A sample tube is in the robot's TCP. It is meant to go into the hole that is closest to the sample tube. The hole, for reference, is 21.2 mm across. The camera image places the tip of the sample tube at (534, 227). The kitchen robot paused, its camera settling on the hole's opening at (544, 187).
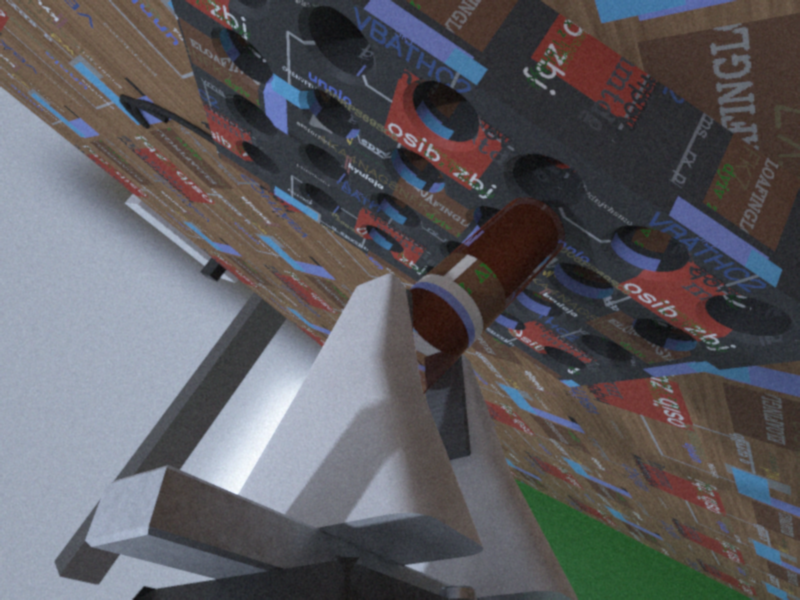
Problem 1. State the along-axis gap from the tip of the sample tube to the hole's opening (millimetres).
8.5 mm

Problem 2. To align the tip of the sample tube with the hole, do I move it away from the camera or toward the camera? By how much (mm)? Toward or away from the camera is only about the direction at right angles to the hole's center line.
Toward, 7.2 mm

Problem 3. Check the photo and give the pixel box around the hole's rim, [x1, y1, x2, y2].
[509, 159, 581, 212]

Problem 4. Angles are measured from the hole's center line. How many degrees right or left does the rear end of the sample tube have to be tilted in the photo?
12° right.

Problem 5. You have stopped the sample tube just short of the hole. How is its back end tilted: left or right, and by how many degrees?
Left, 12°

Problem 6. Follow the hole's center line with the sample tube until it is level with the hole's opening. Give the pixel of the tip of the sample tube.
(547, 205)

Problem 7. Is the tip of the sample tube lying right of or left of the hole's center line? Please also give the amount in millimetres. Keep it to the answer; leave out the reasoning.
Right, 3.1 mm

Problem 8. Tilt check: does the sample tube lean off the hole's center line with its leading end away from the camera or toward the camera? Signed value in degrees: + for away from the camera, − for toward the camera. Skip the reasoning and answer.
16

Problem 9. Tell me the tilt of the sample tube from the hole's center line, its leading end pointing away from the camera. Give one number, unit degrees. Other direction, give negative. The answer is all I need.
16
